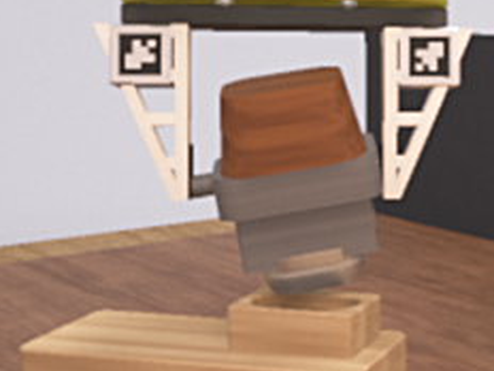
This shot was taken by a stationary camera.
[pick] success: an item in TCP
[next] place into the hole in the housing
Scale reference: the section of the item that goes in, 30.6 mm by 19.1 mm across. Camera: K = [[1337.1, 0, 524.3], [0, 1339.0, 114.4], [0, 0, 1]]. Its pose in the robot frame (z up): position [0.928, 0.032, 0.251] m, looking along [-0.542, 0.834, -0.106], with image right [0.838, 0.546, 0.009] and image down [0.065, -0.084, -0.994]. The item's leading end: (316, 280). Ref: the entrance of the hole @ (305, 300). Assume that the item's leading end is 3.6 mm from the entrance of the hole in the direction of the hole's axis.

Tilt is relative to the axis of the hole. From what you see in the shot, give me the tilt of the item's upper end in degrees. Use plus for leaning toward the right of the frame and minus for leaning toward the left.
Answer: -9°

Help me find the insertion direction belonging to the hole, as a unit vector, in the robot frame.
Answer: [0.00, 0.00, -1.00]

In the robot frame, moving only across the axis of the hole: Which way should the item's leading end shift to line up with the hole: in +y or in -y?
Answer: -y

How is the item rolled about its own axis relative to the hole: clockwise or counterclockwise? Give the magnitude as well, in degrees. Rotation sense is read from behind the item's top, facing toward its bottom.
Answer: Counterclockwise, 23°

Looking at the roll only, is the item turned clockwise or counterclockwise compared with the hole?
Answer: Counterclockwise

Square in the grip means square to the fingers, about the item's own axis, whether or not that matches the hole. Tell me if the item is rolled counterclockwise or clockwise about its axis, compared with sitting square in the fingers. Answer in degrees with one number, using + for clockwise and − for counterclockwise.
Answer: -1

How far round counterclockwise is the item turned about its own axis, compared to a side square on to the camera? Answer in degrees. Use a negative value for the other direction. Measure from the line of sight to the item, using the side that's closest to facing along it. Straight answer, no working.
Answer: -2

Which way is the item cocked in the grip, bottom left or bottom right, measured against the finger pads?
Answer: Right

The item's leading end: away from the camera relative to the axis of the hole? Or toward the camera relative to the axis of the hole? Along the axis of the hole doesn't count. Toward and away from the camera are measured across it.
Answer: Away

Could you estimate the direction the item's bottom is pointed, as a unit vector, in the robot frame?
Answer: [0.05, 0.18, -0.98]

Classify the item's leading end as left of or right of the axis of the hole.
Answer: Right

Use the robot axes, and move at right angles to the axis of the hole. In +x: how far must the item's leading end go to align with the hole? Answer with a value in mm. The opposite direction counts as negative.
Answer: 3.6

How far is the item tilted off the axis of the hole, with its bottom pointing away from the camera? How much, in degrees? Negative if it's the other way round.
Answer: 6

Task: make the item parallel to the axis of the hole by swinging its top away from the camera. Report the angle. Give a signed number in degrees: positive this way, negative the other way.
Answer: 6
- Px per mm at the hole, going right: 3.5
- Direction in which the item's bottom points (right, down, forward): [0.13, 0.96, 0.23]
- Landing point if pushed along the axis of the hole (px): (316, 292)
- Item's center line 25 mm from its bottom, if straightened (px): (315, 198)
